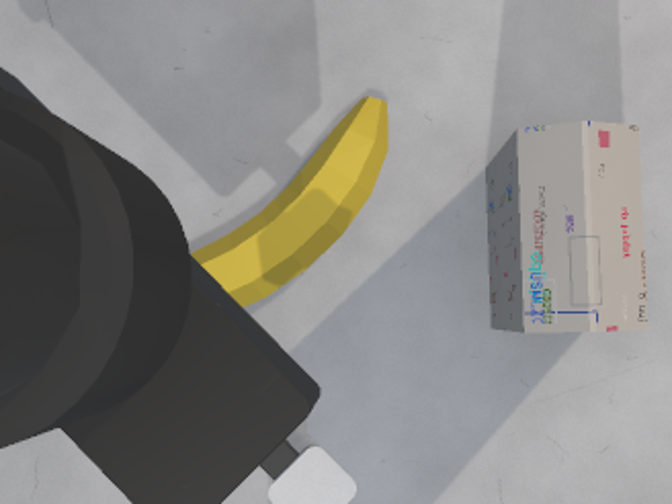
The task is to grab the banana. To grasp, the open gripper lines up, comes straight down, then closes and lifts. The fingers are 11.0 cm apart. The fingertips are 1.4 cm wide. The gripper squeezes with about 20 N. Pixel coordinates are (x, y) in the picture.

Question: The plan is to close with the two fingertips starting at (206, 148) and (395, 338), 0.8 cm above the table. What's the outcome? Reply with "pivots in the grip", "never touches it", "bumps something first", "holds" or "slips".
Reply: holds
